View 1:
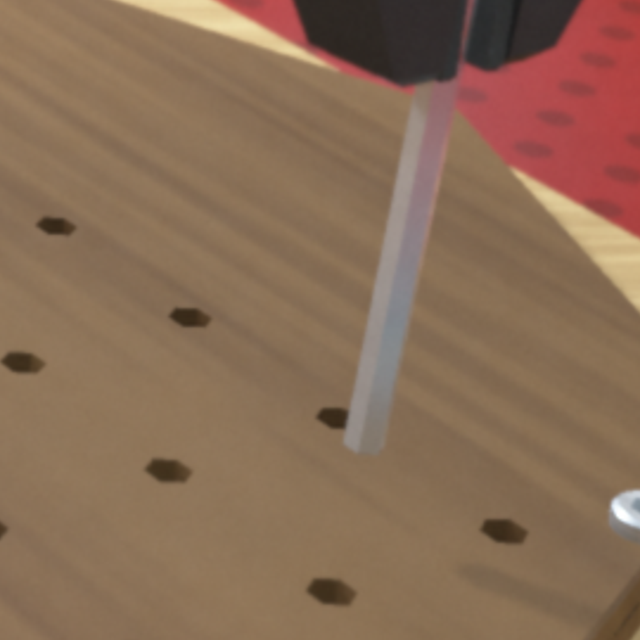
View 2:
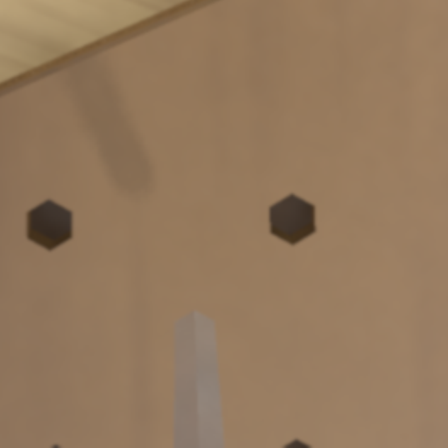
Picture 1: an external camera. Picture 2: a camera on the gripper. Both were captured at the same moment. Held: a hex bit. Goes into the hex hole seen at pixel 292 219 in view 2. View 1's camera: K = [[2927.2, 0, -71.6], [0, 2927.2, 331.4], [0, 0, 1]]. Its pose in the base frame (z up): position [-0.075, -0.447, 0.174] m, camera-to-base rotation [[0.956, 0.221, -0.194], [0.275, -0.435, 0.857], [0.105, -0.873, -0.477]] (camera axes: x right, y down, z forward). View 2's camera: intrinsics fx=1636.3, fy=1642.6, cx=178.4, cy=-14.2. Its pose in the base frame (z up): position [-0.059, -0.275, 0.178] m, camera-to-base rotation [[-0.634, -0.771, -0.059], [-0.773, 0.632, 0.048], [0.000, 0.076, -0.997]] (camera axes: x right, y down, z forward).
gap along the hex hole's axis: 0.0069 m
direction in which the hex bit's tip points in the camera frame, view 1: [-0.11, 0.87, 0.48]
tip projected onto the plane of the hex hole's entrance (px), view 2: (193, 305)
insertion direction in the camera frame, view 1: [-0.11, 0.87, 0.48]
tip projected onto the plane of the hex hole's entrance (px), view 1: (347, 524)
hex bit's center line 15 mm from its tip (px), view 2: (197, 402)
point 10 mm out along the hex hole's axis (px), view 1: (355, 475)
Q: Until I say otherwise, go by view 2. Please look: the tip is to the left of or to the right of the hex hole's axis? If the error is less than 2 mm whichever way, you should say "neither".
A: left
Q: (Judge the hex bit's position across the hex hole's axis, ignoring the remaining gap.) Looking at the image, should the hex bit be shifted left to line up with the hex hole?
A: No
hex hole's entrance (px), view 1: (331, 591)
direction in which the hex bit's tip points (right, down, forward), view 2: [0.00, -0.08, 1.00]
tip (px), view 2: (194, 331)
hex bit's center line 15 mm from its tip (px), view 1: (399, 269)
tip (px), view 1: (363, 446)
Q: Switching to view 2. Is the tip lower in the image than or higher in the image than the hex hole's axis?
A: lower
